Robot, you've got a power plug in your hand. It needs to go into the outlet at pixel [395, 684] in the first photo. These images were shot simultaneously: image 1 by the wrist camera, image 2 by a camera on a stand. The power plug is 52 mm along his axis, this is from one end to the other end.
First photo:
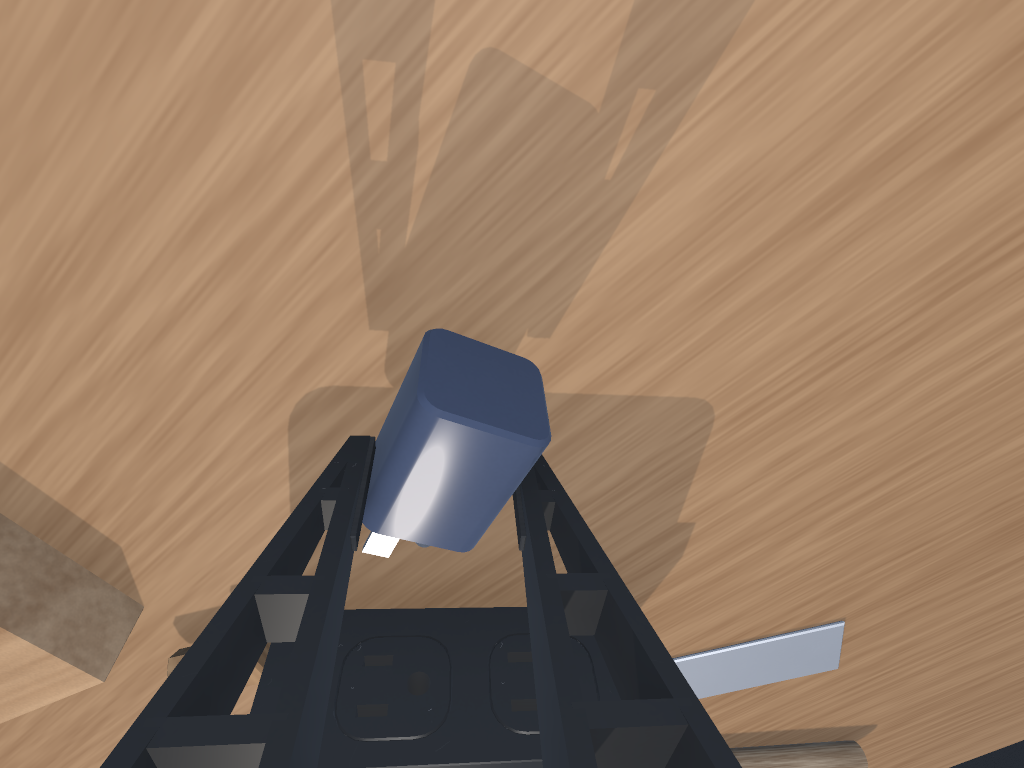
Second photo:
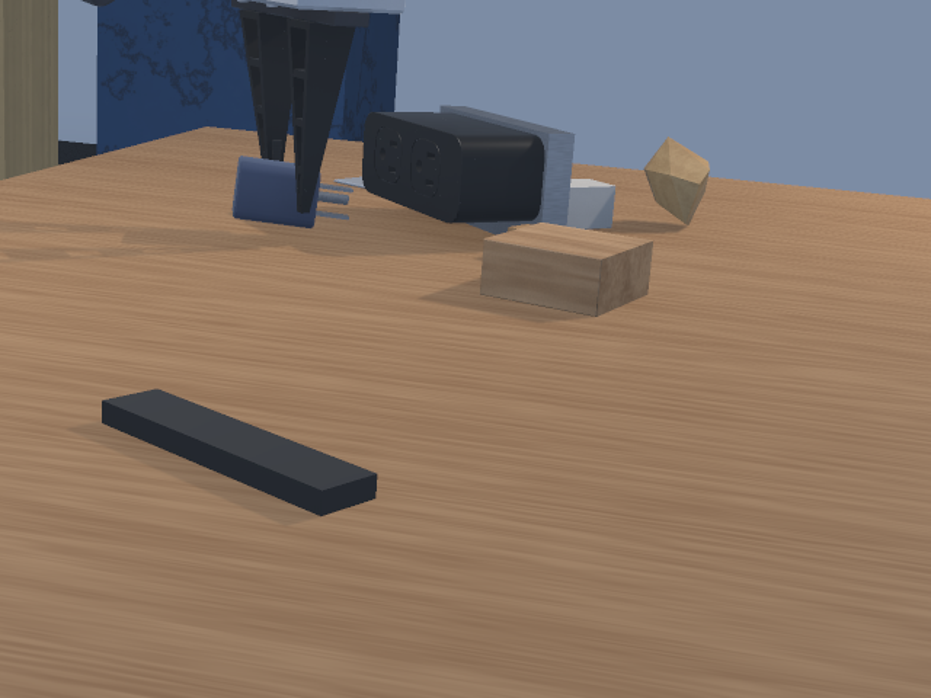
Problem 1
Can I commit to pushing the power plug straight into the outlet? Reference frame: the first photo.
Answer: No. Swing the power plug's back end 19° left and 8° farther from the camera, pivoting on its tip. Shift the power plug 2.1 mm left and 15.6 mm closer to the camera. Then guide it straight in.

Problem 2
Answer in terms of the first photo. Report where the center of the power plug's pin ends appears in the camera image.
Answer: (399, 534)

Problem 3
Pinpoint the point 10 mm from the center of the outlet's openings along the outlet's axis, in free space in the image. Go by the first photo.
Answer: (394, 662)

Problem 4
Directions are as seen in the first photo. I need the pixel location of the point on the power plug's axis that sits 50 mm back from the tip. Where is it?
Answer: (483, 389)

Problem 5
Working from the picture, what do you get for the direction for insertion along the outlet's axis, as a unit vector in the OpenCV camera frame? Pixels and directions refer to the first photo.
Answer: [-0.09, 0.83, 0.55]

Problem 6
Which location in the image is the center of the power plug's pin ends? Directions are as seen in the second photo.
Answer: (349, 202)

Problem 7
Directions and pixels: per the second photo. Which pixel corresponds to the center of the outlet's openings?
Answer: (424, 167)

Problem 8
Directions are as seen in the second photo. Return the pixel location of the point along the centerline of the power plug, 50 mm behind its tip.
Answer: (241, 187)

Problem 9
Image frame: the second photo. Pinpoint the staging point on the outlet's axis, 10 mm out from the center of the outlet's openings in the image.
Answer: (406, 167)

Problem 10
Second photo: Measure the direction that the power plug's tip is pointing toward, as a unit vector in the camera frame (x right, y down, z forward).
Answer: [0.97, 0.12, 0.21]

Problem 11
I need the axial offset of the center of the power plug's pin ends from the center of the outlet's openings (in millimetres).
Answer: 38.4 mm

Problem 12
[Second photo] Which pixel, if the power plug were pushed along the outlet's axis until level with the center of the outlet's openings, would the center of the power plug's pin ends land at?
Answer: (422, 200)

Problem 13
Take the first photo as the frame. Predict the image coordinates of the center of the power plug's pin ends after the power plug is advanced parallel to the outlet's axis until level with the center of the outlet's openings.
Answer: (401, 627)

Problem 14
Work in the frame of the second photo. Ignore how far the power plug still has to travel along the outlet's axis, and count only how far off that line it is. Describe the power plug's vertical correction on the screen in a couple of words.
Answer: Move it up
